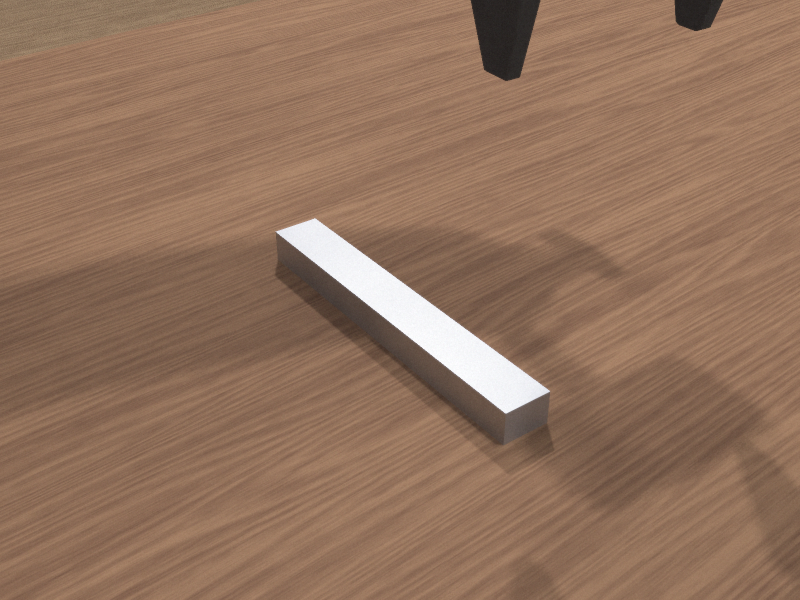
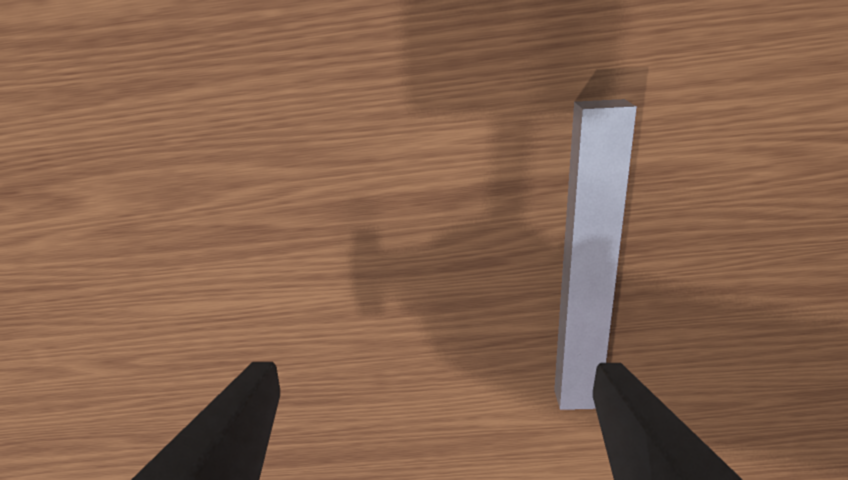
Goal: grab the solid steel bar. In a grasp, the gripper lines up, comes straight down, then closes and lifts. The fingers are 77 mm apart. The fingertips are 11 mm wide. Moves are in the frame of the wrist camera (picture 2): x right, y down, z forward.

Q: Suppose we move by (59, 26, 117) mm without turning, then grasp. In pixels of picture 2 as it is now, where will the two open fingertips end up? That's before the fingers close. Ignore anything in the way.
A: (473, 367) and (639, 368)

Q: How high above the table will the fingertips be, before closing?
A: 5 mm

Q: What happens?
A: It's held firmly, and lifts cleanly.

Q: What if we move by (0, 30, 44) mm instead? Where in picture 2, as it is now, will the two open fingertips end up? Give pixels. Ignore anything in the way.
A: (315, 433) and (550, 435)

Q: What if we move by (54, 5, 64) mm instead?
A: (475, 347) and (688, 347)

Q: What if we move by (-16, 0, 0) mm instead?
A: (213, 377) and (528, 379)

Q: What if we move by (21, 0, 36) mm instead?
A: (376, 347) and (623, 348)
